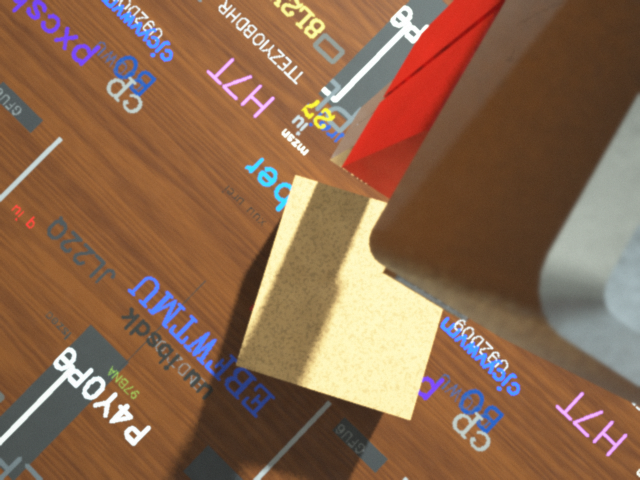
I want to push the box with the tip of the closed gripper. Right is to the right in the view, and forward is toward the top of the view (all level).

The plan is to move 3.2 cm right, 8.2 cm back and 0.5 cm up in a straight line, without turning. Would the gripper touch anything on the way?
No.
